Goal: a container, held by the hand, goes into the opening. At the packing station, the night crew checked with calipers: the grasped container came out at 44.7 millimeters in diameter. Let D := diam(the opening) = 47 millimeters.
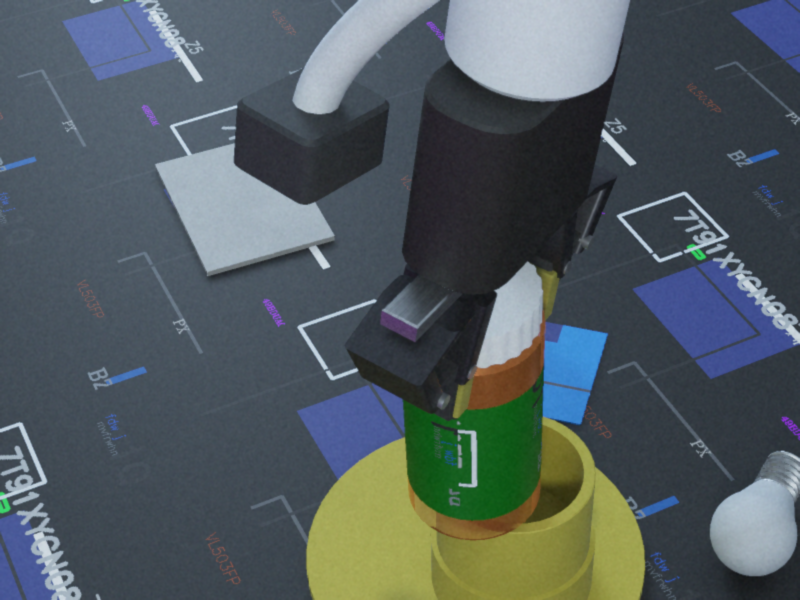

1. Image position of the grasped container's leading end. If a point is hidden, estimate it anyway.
(474, 490)
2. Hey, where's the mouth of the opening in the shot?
(515, 470)
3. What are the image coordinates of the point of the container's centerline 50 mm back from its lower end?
(472, 392)
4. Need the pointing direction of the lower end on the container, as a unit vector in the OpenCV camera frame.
[0.04, 0.70, 0.71]
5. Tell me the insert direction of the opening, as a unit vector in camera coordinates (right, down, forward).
[0.02, 0.73, 0.69]
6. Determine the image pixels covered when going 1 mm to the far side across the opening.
2.2
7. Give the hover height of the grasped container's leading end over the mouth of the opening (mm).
0.9 mm
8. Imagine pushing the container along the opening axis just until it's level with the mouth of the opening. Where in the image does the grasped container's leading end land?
(474, 492)
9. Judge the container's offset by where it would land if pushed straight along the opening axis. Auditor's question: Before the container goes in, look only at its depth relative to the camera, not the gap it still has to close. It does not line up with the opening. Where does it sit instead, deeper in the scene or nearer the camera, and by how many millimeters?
Nearer the camera, 10.5 mm
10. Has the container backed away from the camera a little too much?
No
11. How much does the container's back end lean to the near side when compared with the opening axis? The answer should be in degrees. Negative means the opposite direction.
2
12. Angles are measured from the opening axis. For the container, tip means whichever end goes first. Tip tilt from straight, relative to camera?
2° away from the camera.
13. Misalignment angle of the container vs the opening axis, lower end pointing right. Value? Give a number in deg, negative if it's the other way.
1
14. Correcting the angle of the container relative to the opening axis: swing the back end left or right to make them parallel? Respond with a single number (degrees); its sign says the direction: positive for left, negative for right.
-1
